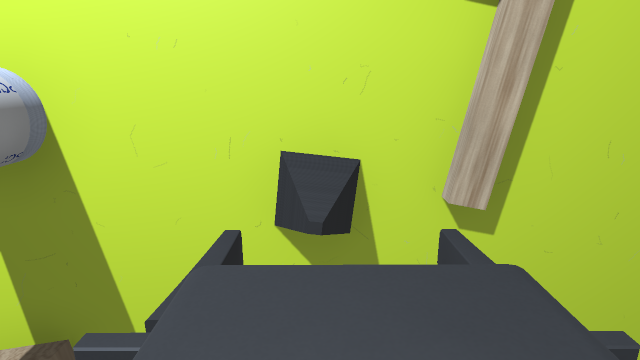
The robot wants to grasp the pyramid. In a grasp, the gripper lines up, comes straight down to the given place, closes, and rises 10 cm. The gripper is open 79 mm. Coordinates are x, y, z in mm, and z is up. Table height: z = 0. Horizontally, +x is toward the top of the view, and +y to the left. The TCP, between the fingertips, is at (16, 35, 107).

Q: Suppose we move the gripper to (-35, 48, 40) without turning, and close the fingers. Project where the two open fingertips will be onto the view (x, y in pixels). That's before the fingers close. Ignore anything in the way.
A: (249, 277) and (378, 277)

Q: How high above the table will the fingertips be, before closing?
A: 40 mm

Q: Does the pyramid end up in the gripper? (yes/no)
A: no

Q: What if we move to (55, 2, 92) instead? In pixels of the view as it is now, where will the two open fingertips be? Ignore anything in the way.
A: (325, 145) and (515, 144)

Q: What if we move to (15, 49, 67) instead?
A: (231, 215) and (387, 215)
